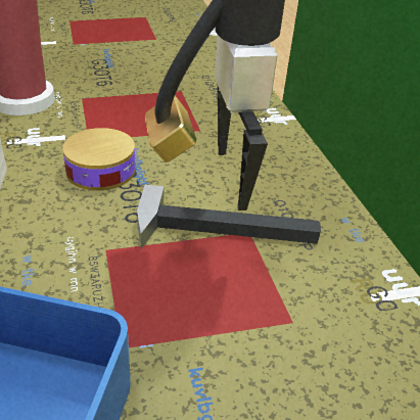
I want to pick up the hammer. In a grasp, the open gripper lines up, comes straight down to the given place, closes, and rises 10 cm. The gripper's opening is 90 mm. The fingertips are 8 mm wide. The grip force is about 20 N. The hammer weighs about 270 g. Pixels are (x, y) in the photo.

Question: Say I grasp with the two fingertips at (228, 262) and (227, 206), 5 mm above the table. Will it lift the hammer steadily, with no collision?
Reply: No
